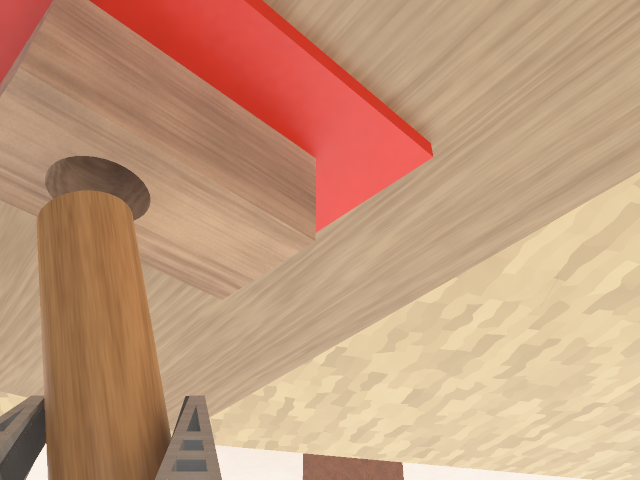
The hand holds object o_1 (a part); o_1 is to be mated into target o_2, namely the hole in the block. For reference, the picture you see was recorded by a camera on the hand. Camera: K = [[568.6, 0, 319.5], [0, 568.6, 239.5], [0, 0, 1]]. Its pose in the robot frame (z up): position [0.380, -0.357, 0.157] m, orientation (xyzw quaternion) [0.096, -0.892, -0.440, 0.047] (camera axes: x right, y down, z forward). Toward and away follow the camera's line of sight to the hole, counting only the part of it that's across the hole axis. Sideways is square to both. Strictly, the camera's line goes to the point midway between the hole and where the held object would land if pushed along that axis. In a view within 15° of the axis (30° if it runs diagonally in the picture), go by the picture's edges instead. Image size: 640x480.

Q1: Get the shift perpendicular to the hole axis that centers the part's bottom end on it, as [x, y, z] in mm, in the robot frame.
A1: [-0.8, 2.1, 0.0]
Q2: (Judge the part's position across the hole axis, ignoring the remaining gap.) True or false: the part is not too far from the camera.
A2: True
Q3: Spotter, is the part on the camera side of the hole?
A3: Yes
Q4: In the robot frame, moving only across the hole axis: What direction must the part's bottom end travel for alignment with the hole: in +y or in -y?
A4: +y
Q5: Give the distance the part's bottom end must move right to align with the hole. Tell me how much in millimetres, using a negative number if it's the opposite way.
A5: +1.3
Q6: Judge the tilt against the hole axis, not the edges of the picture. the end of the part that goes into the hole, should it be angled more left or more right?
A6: right
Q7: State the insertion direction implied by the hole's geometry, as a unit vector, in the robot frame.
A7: [0.00, 0.00, -1.00]
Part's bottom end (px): (85, 216)
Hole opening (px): (98, 192)
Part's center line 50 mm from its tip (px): (103, 379)
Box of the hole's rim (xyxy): [44, 156, 150, 223]
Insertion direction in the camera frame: [0.00, -0.79, 0.61]
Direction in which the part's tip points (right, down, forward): [-0.31, -0.76, 0.57]
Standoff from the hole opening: 11.0 mm
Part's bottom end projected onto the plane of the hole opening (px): (95, 187)
